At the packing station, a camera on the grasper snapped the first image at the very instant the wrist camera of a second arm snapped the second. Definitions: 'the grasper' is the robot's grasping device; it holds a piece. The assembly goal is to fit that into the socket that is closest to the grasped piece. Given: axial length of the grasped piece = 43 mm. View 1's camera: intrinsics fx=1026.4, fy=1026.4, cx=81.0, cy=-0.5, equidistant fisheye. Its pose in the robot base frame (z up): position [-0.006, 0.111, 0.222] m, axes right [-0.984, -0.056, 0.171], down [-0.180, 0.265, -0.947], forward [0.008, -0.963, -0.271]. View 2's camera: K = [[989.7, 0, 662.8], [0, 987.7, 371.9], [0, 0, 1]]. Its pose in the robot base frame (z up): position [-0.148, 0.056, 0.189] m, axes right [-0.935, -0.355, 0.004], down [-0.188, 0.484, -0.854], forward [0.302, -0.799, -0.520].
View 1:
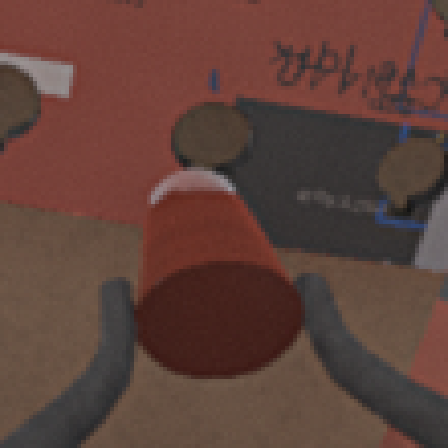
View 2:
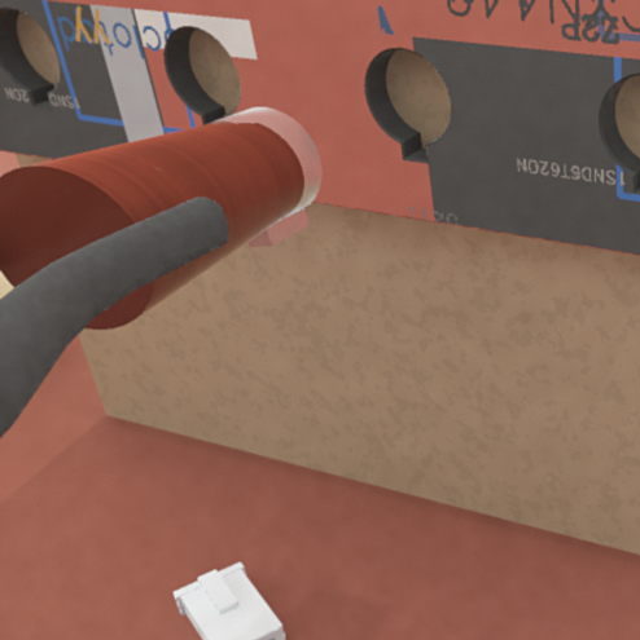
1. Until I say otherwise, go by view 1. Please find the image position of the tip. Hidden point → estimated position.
(193, 208)

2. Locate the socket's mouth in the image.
(213, 140)

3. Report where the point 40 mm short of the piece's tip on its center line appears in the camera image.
(217, 312)

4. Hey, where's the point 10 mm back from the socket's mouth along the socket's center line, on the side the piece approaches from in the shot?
(216, 159)

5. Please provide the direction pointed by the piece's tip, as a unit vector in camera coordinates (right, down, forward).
[0.00, -0.23, 0.97]

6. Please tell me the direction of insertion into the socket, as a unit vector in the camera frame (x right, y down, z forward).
[0.06, -0.26, 0.96]

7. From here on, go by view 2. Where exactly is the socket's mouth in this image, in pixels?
(407, 99)

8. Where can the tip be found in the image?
(277, 159)

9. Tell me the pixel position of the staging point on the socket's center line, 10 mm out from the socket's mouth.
(376, 113)

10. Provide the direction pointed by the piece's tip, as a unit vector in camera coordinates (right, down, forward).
[0.31, -0.46, 0.84]

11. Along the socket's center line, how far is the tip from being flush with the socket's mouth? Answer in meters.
0.030 m

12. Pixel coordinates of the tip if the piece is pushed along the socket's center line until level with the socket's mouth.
(384, 109)

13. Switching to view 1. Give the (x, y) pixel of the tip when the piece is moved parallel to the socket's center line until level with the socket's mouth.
(187, 146)

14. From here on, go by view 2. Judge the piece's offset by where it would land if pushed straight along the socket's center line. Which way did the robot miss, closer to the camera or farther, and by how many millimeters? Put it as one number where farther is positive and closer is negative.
+6 mm

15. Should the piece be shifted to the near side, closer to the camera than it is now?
Yes

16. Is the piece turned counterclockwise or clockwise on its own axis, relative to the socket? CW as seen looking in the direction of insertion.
Counterclockwise

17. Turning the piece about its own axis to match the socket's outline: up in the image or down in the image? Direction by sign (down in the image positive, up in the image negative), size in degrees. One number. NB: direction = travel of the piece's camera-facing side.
10

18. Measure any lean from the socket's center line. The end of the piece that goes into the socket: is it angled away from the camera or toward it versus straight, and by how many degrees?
Away from the camera, 4°

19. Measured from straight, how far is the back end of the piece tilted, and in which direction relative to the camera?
4°, toward the camera

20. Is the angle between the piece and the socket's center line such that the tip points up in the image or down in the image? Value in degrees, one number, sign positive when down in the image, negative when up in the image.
1
